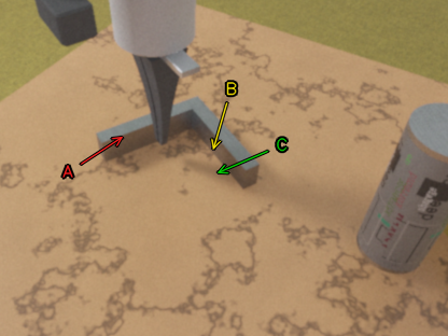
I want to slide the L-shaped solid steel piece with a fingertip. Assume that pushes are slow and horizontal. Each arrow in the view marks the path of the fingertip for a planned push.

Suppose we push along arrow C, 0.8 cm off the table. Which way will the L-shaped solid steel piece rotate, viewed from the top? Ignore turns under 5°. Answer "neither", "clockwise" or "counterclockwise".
clockwise
